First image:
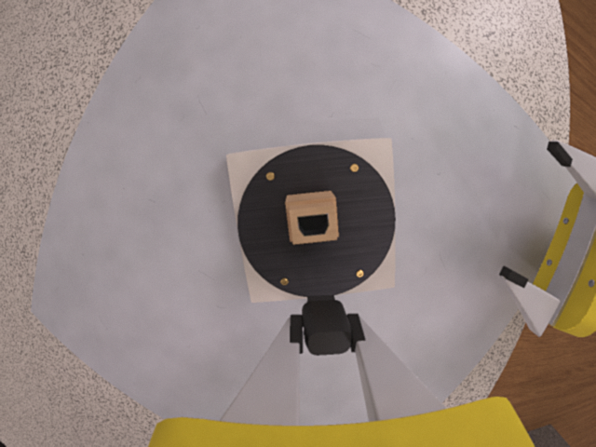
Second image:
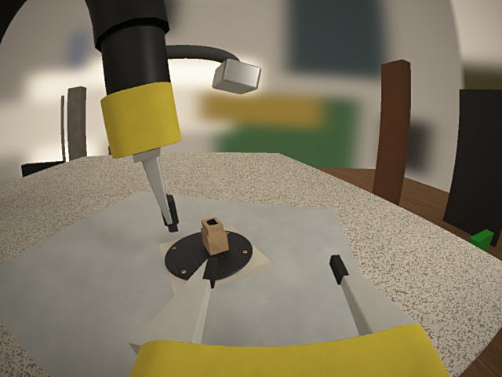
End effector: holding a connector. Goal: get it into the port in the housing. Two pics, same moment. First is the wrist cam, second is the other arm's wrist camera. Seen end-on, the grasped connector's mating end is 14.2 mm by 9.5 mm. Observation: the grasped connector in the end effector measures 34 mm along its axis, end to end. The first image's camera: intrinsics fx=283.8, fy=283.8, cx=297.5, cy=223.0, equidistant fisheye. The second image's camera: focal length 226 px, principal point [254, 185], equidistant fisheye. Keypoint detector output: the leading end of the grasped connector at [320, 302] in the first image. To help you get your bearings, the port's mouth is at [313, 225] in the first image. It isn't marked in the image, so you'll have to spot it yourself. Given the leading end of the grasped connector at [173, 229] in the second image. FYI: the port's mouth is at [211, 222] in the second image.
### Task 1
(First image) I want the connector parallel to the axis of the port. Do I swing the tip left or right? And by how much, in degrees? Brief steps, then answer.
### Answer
Tip at [320, 302]
30 mm back along its center line: [328, 337]
If it were straight, that would be at [324, 337]
The difference has a component of 3.5 px right
At about 2.25 px/mm, that's 3.5 / 2.25 = 1.6 mm
Its rear end leans asin(1.6 / 30) = 3° that way, so its tip points left
=> 3° right
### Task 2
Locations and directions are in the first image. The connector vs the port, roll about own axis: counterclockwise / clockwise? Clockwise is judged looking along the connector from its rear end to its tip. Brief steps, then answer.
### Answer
Across its tip, its midline runs from [306, 303] to [333, 302]
Matched to the port, that would run from [307, 304] to [333, 300]
So it's rolled about 6° clockwise
=> clockwise
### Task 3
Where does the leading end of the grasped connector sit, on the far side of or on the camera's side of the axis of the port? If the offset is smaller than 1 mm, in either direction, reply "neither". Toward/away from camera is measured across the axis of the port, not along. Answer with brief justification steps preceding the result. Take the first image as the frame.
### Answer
The first image: tip at [320, 302], port at [313, 225]
The second image: tip at [173, 229], port at [211, 222]
Let g be the gap along the axis, d the offset away from the first image's camera, and s the offset to the right in the first image
s ≈ -2.8 mm
In the first image it looks 41.5 mm out along the axis: 0.28 g + 0.96 d + 0.03 s = 41.5
In the second image it looks -1.4 mm out along the axis: 0.9 g - 0.14 d - 0.41 s = -1.4
Solving: g = 3.7 mm, d = 42.2 mm
=> far side
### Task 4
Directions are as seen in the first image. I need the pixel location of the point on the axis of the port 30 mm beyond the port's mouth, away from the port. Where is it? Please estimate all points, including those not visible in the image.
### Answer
[317, 246]
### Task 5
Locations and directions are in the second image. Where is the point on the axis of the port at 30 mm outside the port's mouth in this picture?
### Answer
[207, 196]
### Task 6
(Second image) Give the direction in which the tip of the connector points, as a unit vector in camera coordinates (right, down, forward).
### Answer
[0.05, 0.93, 0.36]
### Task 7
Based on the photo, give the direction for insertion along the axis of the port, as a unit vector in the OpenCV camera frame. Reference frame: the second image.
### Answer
[0.07, 0.95, 0.31]
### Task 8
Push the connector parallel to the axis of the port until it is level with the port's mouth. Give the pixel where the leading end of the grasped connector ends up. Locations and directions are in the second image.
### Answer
[174, 232]
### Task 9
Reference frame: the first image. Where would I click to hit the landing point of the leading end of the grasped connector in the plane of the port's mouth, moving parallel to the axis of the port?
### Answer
[319, 299]
